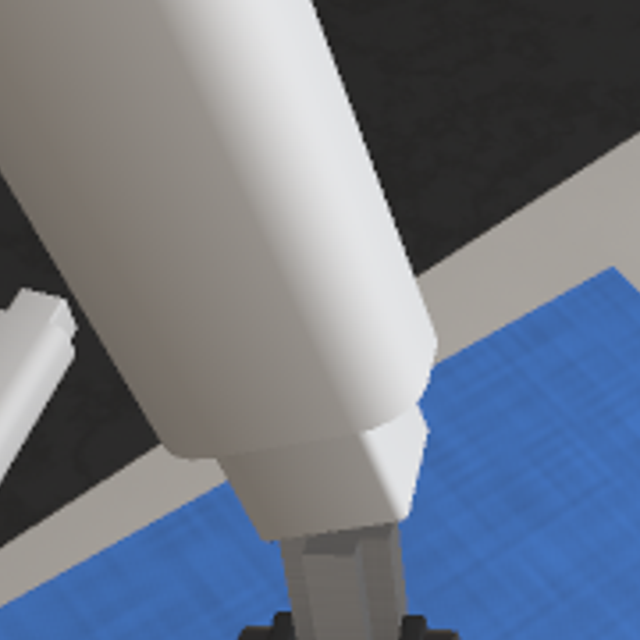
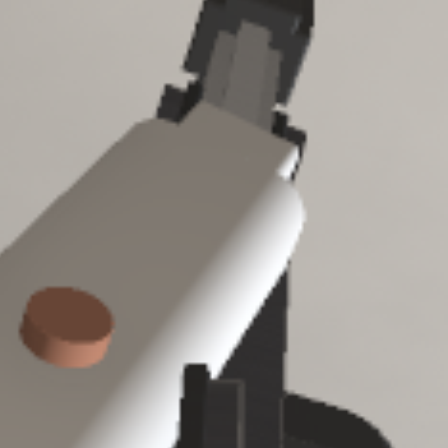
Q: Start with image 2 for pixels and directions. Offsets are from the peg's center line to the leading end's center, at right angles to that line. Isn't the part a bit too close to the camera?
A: Yes

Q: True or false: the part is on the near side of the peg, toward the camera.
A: True

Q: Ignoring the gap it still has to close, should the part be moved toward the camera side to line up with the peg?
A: No

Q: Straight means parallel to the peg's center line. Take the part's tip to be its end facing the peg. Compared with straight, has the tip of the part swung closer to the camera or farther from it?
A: closer

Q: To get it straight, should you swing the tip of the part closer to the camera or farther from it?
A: farther

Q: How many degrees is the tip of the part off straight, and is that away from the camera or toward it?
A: 5°, toward the camera

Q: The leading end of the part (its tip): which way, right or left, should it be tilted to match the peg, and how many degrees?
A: Left, 14°

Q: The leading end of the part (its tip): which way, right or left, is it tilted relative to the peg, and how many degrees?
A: Right, 14°

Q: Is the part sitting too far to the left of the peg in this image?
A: No
